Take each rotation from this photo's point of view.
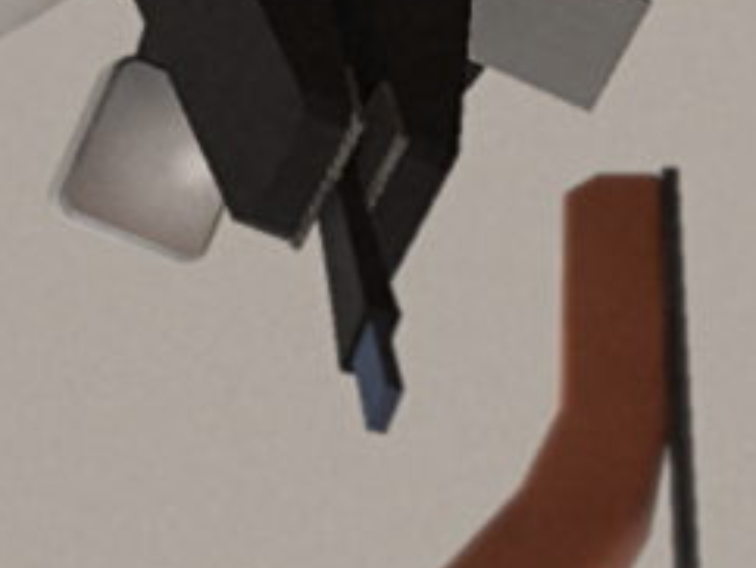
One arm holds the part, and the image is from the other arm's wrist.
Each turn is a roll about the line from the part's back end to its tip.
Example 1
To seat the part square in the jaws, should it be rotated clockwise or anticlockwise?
clockwise
